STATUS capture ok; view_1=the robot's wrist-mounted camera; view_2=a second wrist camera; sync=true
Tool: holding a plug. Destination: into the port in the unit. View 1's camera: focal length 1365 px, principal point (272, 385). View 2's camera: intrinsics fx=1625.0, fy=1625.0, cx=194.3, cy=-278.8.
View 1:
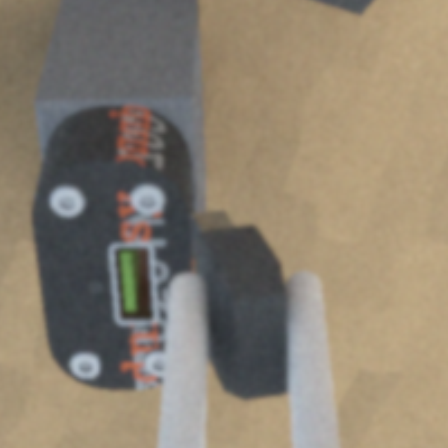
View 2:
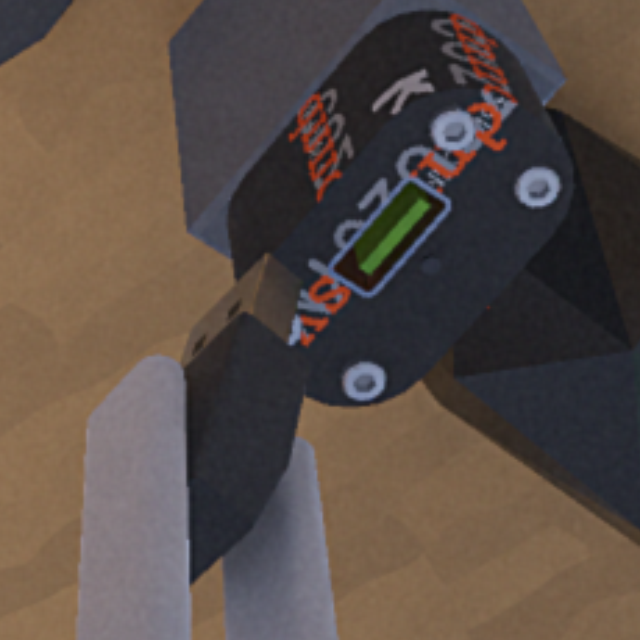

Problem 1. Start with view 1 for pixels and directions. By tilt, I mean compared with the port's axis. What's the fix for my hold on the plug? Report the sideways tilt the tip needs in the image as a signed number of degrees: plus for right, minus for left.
11°
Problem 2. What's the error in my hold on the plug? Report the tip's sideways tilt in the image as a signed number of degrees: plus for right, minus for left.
-11°
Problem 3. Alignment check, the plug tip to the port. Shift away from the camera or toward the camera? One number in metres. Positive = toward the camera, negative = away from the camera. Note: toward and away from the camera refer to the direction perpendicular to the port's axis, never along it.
-0.0111
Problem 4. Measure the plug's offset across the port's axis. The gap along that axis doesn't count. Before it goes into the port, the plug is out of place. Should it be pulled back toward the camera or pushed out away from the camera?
Pushed out
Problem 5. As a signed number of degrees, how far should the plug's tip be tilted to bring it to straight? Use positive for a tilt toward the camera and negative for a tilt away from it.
+11°
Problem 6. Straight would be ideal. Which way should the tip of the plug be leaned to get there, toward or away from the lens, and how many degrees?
Toward the lens, 11°
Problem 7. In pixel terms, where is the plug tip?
(210, 253)
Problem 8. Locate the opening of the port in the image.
(134, 284)
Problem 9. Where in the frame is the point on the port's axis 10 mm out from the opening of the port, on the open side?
(130, 324)
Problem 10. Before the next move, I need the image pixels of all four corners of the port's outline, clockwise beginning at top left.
(112, 246), (149, 246), (154, 320), (119, 321)
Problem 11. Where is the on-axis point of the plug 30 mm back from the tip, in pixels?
(262, 347)
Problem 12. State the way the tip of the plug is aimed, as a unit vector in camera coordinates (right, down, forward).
[-0.24, -0.44, 0.87]
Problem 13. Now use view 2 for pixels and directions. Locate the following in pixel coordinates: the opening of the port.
(389, 237)
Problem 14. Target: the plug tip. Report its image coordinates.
(246, 304)
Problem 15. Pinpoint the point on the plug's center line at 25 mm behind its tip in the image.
(191, 496)
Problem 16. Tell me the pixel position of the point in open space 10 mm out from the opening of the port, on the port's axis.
(408, 299)
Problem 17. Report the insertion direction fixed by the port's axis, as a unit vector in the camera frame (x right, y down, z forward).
[-0.06, -0.28, 0.96]
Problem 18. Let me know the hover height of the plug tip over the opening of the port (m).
0.0084 m
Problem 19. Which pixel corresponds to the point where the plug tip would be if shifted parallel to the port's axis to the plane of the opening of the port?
(239, 252)
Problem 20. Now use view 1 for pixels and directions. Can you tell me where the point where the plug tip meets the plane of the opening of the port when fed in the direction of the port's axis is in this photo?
(211, 221)
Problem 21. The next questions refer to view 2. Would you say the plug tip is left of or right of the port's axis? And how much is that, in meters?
left, 0.0149 m
